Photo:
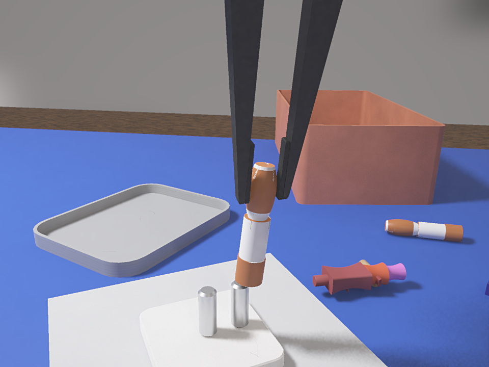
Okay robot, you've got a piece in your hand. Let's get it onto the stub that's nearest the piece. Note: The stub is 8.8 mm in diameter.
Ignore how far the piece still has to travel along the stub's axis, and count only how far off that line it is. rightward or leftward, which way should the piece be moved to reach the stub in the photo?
leftward

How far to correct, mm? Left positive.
3.9 mm

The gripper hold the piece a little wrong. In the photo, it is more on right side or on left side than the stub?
Right side

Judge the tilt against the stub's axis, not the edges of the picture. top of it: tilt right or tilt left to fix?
left

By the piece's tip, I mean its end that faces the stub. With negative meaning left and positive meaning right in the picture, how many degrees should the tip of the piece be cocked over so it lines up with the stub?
6.4°

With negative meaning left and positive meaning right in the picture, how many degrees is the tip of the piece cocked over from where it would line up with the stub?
-6.4°

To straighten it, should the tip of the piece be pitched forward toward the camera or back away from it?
The tip should be pitched back away from the camera.

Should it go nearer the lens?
No

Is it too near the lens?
Yes
